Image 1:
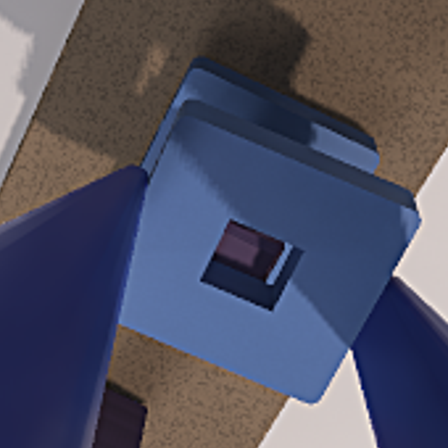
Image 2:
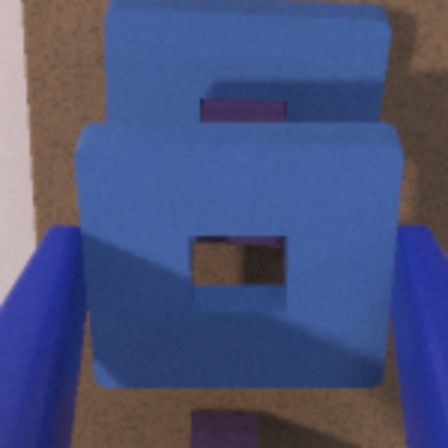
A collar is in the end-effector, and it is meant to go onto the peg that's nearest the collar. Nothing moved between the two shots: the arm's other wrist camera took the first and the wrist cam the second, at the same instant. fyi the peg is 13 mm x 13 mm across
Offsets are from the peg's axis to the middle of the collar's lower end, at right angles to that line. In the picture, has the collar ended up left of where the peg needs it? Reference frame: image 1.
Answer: No
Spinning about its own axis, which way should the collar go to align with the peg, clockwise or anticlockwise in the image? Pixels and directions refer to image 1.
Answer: It should go clockwise.
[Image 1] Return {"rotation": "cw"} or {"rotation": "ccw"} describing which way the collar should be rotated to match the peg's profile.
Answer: {"rotation": "cw"}
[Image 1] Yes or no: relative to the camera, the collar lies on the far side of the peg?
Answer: No
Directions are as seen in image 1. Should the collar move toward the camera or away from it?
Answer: away
